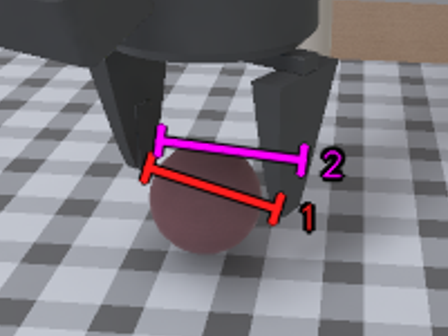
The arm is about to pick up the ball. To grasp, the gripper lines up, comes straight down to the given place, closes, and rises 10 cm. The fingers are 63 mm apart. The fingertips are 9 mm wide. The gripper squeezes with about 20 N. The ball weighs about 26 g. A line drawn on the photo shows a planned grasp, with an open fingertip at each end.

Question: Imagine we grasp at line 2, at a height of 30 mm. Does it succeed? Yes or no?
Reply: No
